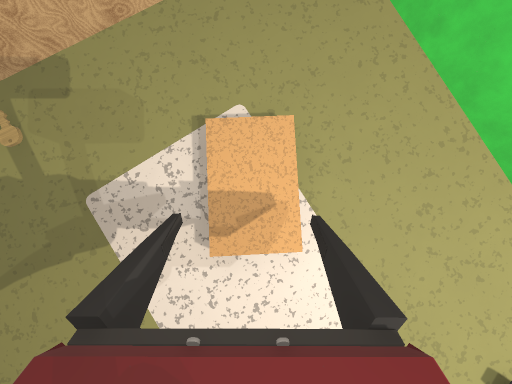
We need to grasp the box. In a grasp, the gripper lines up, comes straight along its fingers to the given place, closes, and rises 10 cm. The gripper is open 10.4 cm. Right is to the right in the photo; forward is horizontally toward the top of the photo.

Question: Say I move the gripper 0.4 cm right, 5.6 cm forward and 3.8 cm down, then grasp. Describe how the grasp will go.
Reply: It's held firmly, and lifts cleanly.
